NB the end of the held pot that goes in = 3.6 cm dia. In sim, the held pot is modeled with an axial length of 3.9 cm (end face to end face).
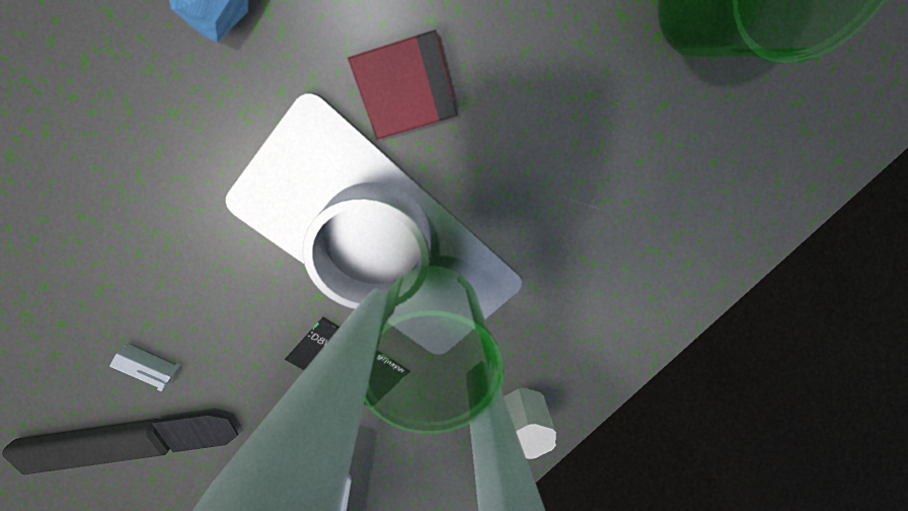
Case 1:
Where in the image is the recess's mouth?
(367, 259)
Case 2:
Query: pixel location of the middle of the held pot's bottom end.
(431, 310)
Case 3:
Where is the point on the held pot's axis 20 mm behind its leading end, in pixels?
(431, 339)
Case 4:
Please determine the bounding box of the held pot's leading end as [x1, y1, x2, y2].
[384, 266, 478, 350]
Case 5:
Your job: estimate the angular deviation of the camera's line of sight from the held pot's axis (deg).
28
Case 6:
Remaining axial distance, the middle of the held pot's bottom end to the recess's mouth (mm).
2.1 mm
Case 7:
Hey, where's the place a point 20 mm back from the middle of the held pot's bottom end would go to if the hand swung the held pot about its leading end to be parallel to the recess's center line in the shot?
(431, 344)
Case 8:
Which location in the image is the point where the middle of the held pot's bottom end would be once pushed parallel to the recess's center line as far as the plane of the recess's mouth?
(431, 306)
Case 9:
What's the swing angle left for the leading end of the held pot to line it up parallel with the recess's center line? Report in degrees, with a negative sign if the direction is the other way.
1
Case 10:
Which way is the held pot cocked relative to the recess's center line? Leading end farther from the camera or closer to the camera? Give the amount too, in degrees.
6 deg farther
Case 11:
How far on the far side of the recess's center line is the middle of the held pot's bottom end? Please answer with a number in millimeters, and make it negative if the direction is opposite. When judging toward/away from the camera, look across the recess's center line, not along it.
16.2
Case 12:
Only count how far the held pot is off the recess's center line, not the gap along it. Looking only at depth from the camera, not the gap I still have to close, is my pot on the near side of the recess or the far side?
It's on the far side.
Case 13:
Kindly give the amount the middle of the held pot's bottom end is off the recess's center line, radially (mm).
30.9
